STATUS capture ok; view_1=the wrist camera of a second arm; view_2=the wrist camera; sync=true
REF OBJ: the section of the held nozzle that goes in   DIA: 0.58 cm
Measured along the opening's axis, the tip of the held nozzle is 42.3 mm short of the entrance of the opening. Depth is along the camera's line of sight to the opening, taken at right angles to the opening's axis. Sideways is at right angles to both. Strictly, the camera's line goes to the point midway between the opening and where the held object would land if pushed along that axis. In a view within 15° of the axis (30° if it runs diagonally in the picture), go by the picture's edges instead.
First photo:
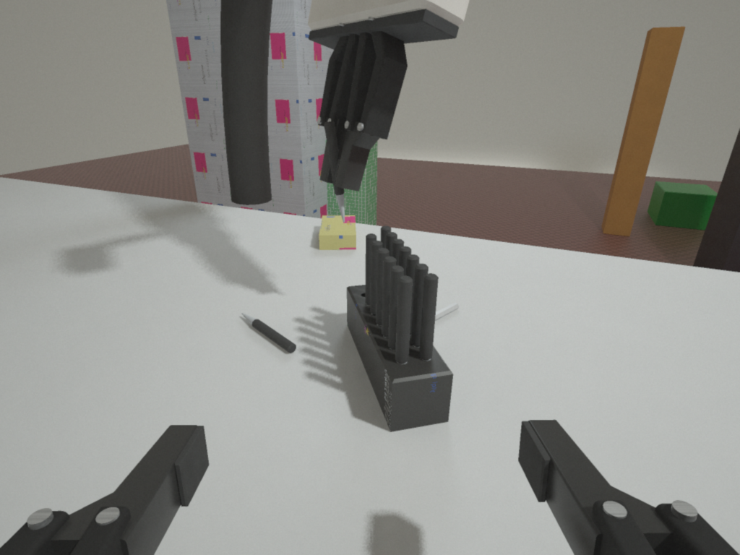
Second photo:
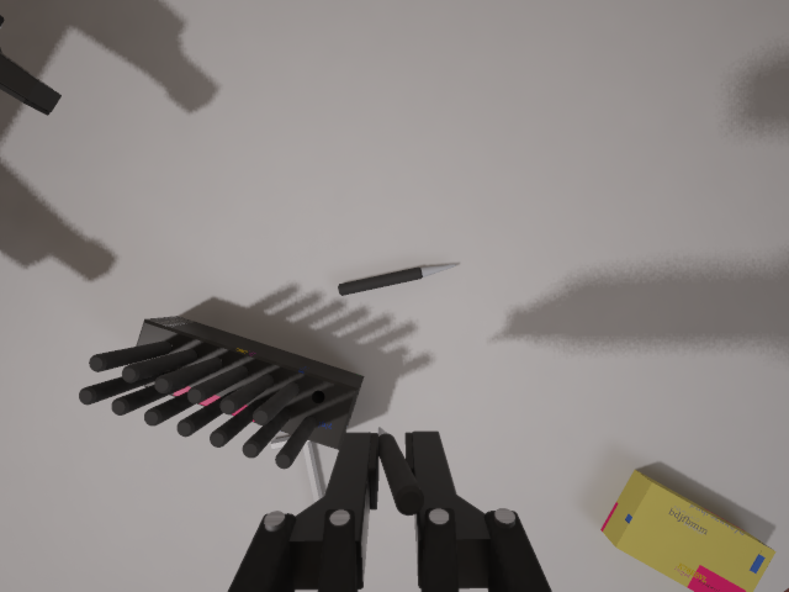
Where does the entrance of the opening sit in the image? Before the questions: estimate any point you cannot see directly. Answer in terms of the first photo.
[365, 295]
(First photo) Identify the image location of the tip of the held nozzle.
[343, 222]
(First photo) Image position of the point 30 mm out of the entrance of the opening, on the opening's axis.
[365, 253]
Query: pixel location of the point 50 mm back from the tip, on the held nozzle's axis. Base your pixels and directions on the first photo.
[332, 147]
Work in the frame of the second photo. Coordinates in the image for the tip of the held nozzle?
[379, 428]
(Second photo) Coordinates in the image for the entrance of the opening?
[318, 396]
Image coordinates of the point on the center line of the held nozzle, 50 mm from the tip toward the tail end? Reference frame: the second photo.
[399, 476]
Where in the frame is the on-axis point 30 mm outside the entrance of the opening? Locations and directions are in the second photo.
[304, 414]
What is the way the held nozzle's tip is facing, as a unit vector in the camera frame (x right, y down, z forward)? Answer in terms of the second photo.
[-0.14, 0.06, 0.99]
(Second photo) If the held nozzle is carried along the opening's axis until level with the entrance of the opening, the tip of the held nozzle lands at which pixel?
[383, 400]
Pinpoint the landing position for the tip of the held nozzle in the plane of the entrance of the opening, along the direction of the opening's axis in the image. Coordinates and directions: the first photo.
[344, 278]
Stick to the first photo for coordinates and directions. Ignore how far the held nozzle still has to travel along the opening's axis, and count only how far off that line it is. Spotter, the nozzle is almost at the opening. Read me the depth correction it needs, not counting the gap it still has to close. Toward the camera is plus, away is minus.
+28 mm
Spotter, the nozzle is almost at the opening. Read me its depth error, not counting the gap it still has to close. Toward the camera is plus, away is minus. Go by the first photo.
-28 mm
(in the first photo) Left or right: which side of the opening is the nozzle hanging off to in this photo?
left
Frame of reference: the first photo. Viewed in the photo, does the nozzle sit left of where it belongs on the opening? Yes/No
Yes
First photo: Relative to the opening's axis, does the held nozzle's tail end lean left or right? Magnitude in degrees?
Left, 8 degrees
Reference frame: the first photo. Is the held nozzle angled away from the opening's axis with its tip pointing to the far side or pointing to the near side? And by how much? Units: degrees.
Near side, 6 degrees
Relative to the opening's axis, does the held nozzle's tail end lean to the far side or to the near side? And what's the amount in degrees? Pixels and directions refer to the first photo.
Far side, 6 degrees
